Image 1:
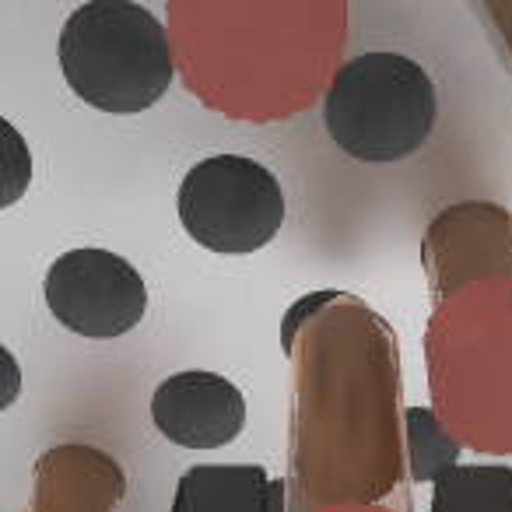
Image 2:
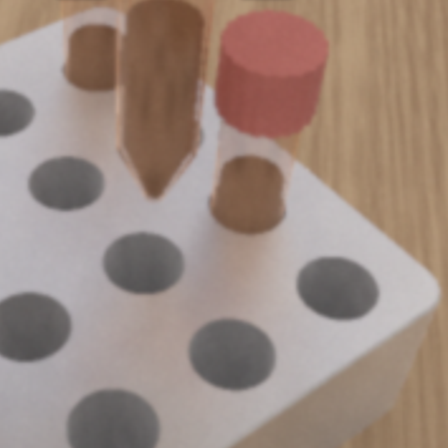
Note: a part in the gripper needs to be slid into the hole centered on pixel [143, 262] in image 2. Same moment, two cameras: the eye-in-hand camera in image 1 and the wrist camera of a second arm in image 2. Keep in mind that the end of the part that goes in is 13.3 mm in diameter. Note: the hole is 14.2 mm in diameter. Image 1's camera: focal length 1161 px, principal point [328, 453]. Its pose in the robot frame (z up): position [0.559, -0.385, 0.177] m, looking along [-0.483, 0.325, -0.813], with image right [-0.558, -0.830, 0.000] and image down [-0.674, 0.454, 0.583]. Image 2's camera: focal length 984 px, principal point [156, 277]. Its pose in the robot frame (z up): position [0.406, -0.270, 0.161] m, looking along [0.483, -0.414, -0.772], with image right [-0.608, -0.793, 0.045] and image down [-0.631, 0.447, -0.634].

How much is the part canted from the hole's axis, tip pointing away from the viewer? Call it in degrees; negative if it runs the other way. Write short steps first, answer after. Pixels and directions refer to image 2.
If it were straight, the part would be seen about 44° from end-on
It's seen about 44° from end-on
Its rear end leans 44 - 44 = 0°
Answer: 0
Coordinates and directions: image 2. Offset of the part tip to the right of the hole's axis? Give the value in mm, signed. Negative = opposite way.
1.1
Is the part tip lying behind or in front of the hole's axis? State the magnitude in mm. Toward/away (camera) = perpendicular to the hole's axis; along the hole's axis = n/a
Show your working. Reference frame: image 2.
Image 2: tip at [154, 195], hole at [143, 262]
Image 1: tip at [344, 305], hole at [329, 334]
Let g be the gap along the axis, d the offset away from image 2's camera, and s the offset to the right in image 2
s ≈ 1.1 mm
In image 2 it looks 11.5 mm out along the axis: 0.65 g + 0.76 d = 11.5
In image 1 it looks -3.8 mm out along the axis: 0.5 g - 0.86 d + 0.09 s = -3.8
Solving: g = 7.4 mm, d = 8.8 mm
Answer: 8.8 mm behind
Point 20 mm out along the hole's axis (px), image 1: [329, 412]
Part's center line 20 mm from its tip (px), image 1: [346, 386]
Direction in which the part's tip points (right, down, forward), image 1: [0.00, -0.58, 0.81]
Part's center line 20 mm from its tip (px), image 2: [159, 106]
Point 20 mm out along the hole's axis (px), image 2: [148, 179]
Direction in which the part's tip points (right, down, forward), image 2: [-0.05, 0.63, 0.77]
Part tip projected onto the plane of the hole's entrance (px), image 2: [152, 225]
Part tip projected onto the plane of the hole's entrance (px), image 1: [343, 279]
